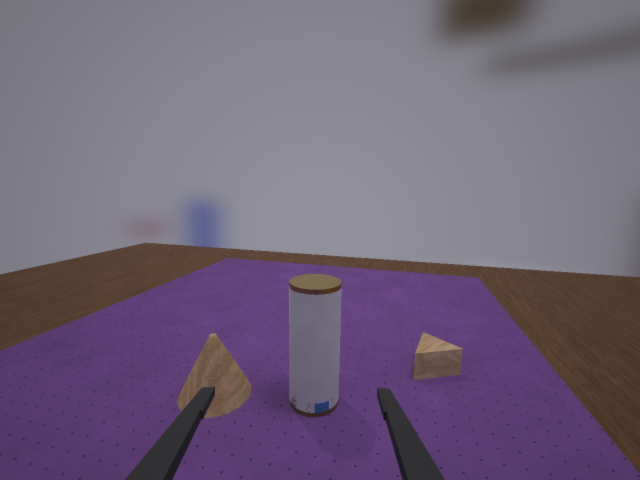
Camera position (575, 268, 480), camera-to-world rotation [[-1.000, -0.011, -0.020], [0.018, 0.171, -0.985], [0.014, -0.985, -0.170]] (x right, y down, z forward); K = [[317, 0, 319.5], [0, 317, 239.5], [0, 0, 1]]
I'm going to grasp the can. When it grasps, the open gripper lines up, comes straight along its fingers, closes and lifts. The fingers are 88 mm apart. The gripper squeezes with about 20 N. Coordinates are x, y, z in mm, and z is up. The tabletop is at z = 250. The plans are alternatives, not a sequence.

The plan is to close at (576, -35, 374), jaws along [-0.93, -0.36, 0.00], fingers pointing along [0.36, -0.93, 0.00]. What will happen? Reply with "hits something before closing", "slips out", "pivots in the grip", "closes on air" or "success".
success

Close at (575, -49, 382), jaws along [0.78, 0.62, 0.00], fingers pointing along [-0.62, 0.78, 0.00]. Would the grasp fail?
No

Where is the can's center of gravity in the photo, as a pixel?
(314, 342)
